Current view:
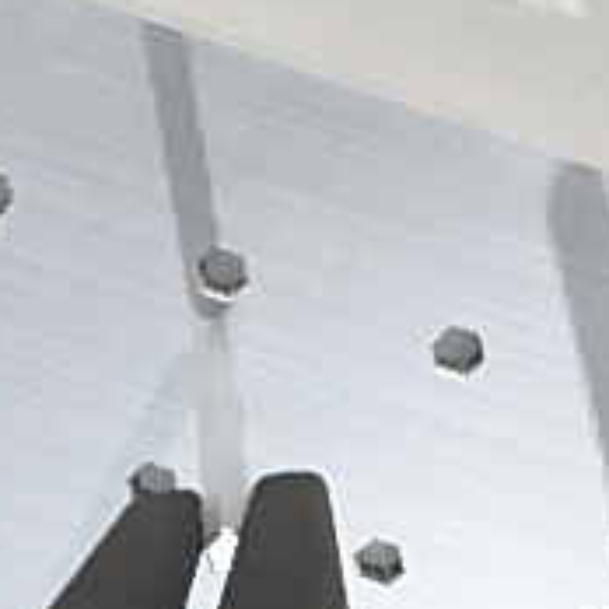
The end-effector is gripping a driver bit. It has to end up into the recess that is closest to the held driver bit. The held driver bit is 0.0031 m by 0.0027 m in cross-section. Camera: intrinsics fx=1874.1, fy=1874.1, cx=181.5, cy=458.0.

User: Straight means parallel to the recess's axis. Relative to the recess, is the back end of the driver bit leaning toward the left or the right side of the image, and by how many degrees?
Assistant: Toward the right side, 8 degrees

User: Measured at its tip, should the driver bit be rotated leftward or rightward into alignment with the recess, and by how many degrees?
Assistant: Rightward, 8°

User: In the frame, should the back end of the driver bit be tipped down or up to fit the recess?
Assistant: up

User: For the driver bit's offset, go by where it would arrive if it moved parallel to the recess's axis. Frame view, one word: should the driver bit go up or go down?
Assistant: up

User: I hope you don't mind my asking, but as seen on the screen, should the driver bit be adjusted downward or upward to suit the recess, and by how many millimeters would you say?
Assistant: Upward, 4 mm
